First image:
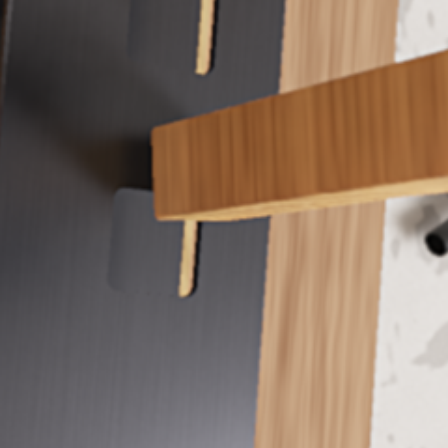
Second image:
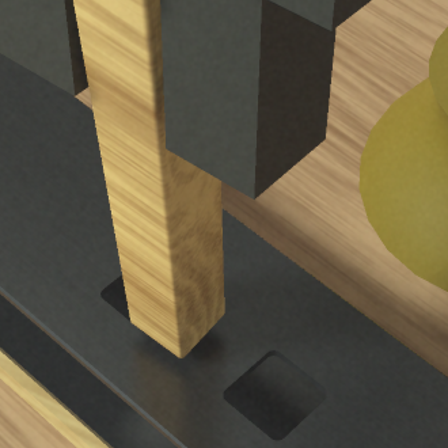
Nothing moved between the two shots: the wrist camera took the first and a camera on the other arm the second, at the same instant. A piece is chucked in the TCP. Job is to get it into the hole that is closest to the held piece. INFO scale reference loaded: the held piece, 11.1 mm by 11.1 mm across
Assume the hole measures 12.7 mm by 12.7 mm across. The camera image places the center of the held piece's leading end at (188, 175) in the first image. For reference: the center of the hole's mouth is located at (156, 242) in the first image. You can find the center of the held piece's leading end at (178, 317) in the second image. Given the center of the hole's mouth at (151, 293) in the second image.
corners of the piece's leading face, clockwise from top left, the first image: (153, 132), (220, 137), (223, 216), (155, 214)
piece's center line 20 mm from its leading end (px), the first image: (295, 154)
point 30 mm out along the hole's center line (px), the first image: (295, 244)
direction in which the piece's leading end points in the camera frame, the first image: [-0.51, 0.09, 0.86]
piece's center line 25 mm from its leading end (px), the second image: (169, 236)
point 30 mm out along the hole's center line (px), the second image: (140, 173)
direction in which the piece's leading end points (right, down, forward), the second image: [-0.05, 0.47, 0.88]
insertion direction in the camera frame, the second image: [-0.06, 0.57, 0.82]
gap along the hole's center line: 3 mm
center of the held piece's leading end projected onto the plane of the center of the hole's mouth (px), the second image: (178, 329)
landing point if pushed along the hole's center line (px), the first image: (175, 176)
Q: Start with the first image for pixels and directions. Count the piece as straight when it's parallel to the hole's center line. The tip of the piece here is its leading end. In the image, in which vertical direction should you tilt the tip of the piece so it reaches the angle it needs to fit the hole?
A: Up
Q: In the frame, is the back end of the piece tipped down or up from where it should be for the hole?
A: up
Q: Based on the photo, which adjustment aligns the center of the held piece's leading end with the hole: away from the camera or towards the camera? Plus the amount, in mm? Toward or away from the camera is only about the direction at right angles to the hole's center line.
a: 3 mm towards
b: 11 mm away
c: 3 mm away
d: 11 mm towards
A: a
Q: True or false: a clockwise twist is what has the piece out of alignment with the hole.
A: False
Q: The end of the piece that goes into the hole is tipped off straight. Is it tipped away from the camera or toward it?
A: toward
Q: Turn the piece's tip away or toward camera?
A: away
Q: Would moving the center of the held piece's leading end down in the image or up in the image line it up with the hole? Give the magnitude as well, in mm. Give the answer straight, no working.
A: down, 8 mm
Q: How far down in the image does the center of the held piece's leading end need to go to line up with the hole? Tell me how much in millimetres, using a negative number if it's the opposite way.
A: 8
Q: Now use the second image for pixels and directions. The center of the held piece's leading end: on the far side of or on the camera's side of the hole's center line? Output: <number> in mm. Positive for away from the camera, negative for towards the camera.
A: -8
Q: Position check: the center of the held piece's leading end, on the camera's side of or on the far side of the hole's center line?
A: camera's side
